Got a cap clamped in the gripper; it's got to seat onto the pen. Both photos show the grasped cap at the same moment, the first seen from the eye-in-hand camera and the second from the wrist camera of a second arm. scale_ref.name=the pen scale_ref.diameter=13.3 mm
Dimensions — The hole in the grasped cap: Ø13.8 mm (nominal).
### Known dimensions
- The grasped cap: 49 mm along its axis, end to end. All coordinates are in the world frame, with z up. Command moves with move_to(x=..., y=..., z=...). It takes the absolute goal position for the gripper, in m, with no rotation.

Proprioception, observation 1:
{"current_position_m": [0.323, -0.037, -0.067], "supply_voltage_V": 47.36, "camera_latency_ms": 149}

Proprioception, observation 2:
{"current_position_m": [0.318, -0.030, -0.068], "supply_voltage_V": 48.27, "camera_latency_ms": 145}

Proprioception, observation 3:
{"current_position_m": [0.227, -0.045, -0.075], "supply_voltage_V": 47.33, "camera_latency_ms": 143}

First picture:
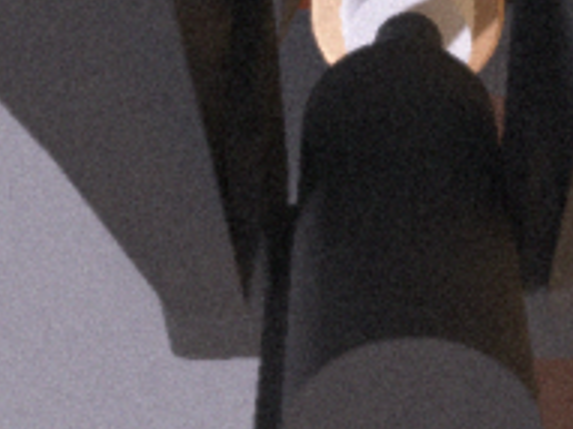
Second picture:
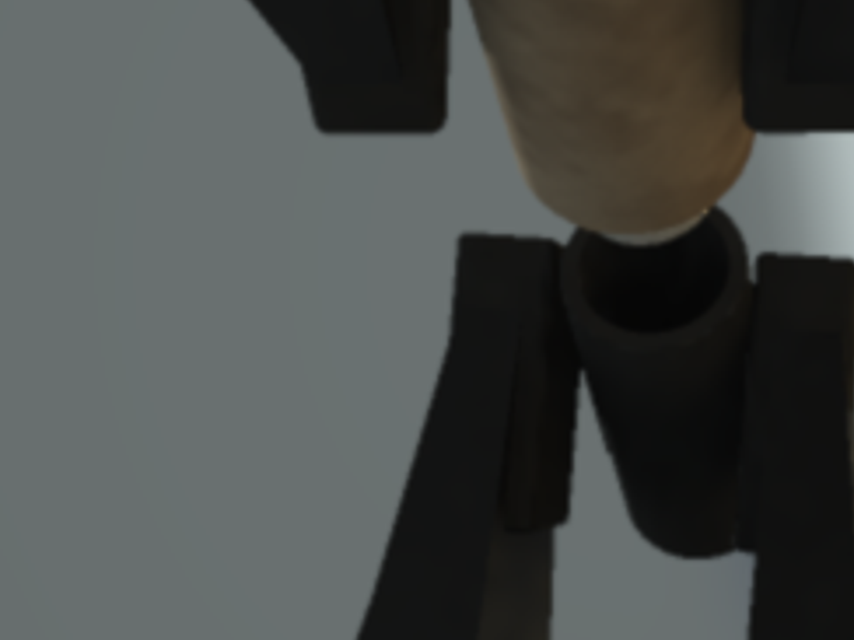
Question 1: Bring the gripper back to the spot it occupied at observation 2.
move_to(x=0.318, y=-0.030, z=-0.068)
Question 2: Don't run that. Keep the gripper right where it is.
move_to(x=0.227, y=-0.045, z=-0.075)
